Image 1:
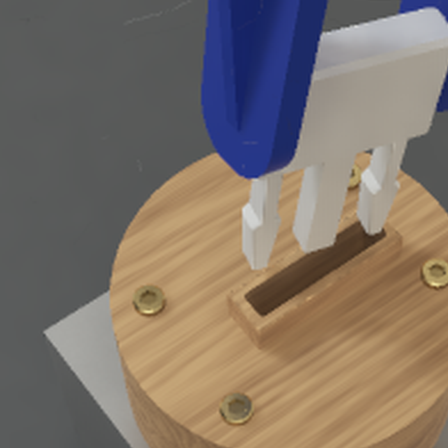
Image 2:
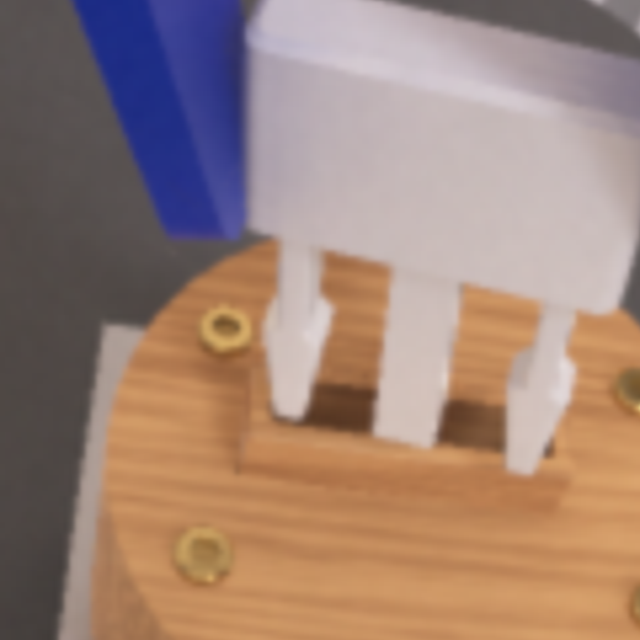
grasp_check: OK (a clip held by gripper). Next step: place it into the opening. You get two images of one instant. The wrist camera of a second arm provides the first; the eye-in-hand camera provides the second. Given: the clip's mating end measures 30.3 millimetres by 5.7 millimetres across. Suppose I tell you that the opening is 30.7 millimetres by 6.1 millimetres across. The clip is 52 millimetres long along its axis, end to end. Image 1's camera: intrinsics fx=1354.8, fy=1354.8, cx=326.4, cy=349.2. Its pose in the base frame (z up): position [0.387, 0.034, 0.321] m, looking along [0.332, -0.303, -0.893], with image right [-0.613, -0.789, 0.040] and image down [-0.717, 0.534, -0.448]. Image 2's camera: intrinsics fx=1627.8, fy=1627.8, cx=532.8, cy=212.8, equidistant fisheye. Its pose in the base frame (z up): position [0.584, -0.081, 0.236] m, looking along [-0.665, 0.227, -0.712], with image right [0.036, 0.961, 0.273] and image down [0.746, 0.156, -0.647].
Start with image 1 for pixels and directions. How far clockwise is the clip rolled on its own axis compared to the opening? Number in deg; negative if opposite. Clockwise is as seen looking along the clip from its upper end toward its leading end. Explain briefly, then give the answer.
Across its leading end, its midline runs from [247, 259] to [375, 220]
Matched to the opening, that would run from [255, 271] to [367, 208]
So it's rolled about 13° clockwise
Answer: 13
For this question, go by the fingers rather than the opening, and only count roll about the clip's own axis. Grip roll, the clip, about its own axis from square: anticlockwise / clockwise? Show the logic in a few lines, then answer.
Across its leading end, its midline runs from [247, 259] to [375, 220]
Square in the fingers, that would run from [252, 268] to [369, 211]
So it's rolled about 10° clockwise
Answer: clockwise
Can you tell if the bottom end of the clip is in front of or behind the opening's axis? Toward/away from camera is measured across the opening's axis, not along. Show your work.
Image 1: leading end at [312, 239], opening at [316, 264]
Image 2: leading end at [408, 422], opening at [414, 417]
Let g be the gap along the axis, d the offset away from image 1's camera, and s the offset to the right in image 1
s ≈ -1.1 mm
In image 1 it looks 4.7 mm out along the axis: 0.5 g + 0.86 d = 4.7
In image 2 it looks -0.7 mm out along the axis: 0.59 g - 0.74 d + 0.32 s = -0.7
Solving: g = 3.6 mm, d = 3.4 mm
Answer: behind
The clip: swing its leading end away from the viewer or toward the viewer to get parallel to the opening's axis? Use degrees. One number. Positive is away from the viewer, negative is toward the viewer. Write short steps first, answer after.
If it were straight, the clip would be seen about 31° from end-on
It's seen about 37° from end-on
Its upper end leans 37 - 31 = 6° away from the viewer, so its leading end points toward the viewer
Answer: 6
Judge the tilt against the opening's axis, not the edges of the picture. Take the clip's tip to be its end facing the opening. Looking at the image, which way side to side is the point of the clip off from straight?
Left
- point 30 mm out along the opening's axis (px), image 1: [322, 176]
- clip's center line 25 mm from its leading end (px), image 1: [331, 154]
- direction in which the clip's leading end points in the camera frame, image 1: [-0.14, 0.52, 0.84]
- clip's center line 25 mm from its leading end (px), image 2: [430, 269]
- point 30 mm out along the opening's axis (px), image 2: [485, 236]
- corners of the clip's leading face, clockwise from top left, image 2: [288, 369], [542, 431], [532, 476], [273, 412]
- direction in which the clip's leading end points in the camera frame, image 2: [-0.14, 0.66, 0.74]
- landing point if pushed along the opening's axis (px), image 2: [401, 441]
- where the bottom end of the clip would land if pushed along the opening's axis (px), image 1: [312, 249]
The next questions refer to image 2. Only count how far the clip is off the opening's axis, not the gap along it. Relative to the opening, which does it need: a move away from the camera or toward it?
away
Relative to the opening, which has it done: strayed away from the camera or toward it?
toward
